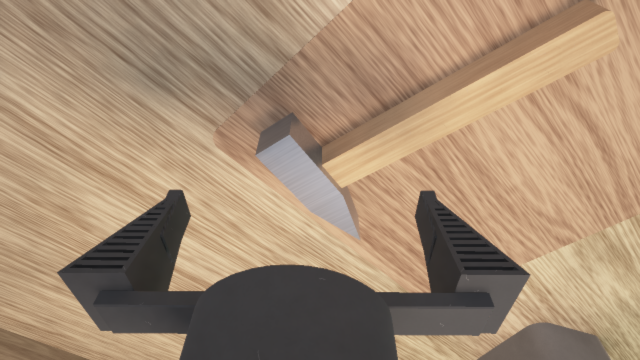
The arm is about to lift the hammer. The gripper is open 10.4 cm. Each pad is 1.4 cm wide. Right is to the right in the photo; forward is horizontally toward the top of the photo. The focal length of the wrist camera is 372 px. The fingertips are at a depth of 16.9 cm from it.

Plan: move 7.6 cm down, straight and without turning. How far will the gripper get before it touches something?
About 5.9 cm
